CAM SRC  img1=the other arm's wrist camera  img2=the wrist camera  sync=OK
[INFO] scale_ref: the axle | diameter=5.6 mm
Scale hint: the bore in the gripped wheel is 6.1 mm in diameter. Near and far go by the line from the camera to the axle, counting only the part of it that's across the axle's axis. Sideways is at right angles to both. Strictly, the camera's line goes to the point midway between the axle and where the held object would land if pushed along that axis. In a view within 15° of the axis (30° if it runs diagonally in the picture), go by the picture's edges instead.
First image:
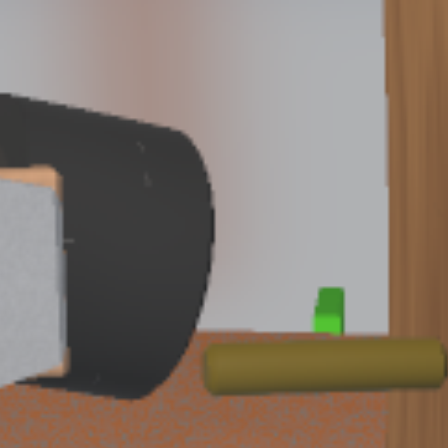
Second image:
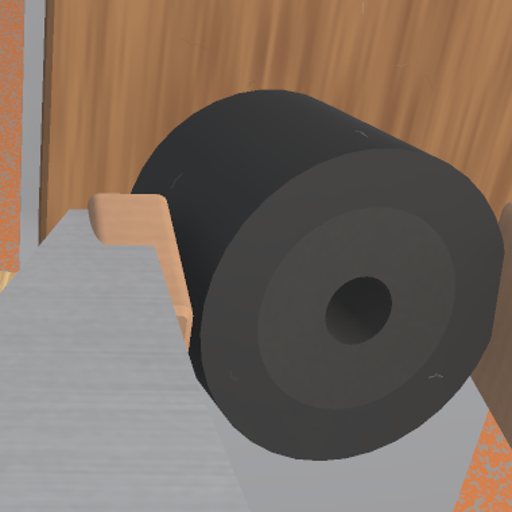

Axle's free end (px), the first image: (204, 370)
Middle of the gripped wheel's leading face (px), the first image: (154, 265)
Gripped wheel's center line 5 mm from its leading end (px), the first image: (110, 256)
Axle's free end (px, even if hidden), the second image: (229, 273)
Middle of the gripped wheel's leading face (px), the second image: (250, 220)
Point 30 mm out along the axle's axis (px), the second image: (299, 509)
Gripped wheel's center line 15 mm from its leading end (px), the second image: (331, 287)
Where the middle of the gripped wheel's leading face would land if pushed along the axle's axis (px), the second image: (240, 192)
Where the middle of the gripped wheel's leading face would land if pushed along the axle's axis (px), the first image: (202, 263)

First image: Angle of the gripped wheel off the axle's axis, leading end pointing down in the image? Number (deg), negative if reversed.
11

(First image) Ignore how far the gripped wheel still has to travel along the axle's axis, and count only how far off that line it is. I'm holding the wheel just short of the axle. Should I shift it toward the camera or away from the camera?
I should shift it away from the camera.

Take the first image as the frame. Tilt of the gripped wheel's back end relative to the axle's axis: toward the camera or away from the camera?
Toward

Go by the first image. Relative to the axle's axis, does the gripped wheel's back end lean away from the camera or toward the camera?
Toward

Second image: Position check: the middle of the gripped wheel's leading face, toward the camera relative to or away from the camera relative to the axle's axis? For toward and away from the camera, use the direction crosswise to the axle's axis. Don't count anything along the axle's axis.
Toward

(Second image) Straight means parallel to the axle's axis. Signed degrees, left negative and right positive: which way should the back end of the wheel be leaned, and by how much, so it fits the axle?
-17°
